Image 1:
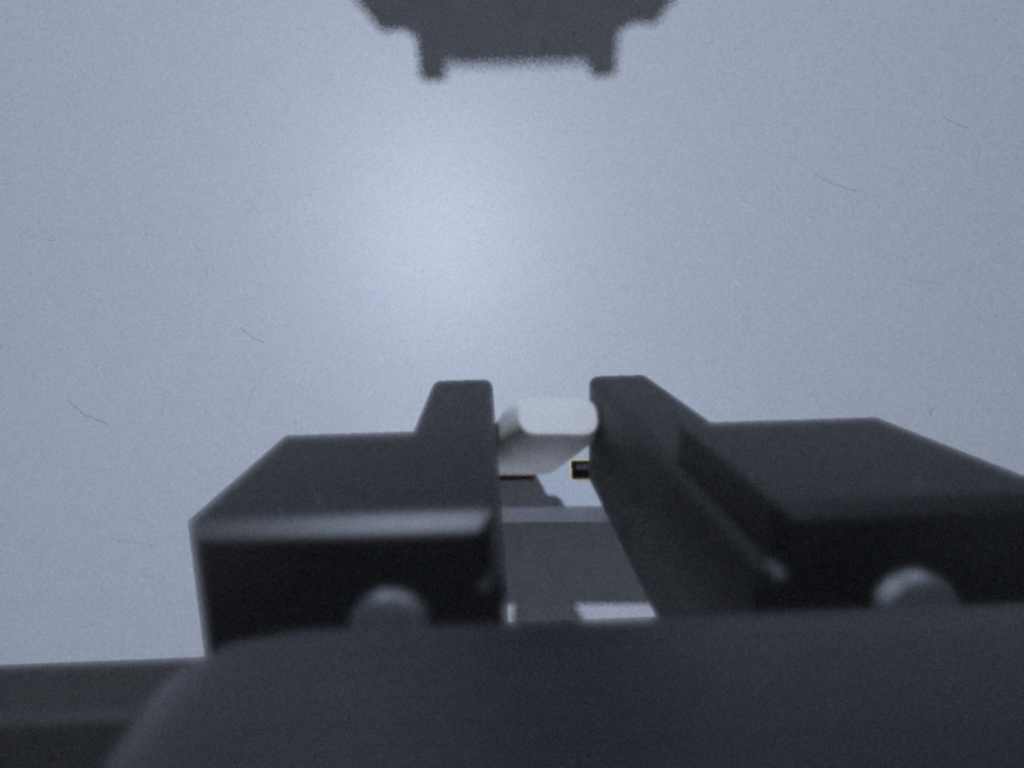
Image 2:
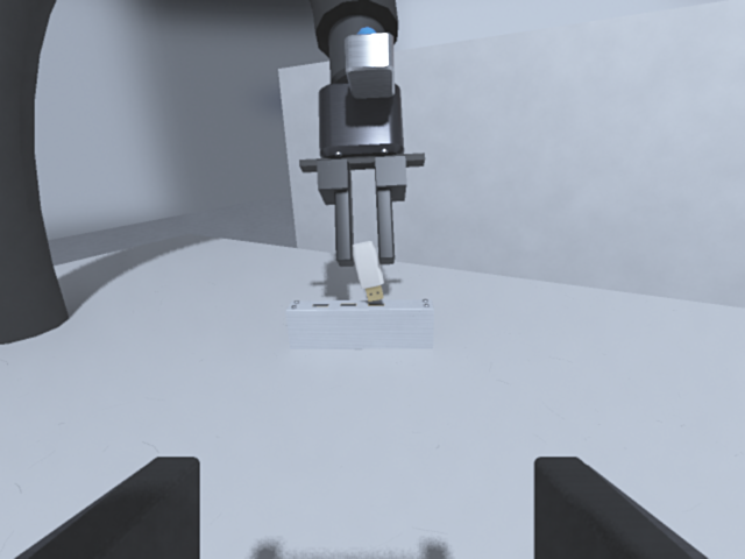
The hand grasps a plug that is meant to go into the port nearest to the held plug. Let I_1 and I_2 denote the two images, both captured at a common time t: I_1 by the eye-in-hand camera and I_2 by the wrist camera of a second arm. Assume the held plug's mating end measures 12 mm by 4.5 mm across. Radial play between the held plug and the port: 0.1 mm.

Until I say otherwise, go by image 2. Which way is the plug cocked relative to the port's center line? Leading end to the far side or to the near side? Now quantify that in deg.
0°
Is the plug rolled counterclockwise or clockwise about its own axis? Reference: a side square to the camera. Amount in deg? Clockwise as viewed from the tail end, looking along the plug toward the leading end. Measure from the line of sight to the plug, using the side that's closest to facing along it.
Can't tell exactly from this view: probably between 14° clockwise and 22° counterclockwise. I'd look again from closer, or from another side.
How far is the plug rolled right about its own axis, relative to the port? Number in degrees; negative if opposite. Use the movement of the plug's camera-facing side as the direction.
2
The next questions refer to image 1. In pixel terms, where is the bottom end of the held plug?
(509,467)
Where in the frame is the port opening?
(509,470)
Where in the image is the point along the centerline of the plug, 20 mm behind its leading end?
(527,448)
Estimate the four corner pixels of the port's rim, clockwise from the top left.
(485,461), (533,460), (533,479), (484,480)
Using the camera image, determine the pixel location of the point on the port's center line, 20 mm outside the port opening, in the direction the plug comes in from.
(509,454)
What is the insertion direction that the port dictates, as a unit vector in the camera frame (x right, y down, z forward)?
[0.01, 0.33, 0.94]
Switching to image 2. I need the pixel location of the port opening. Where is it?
(376,304)
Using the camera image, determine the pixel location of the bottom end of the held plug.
(376,299)
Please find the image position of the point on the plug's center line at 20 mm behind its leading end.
(370,275)
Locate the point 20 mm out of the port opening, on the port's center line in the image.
(375,280)
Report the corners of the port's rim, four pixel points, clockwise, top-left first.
(368,303), (384,303), (384,305), (368,306)
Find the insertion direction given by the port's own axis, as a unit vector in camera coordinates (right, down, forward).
[0.03, 0.94, 0.35]
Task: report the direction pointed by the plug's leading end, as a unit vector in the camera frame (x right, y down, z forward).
[0.22, 0.91, 0.35]
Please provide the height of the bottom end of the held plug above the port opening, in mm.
4.6 mm
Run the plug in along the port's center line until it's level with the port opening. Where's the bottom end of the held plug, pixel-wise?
(376,304)
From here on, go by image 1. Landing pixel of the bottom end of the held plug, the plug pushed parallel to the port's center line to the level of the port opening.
(509,470)
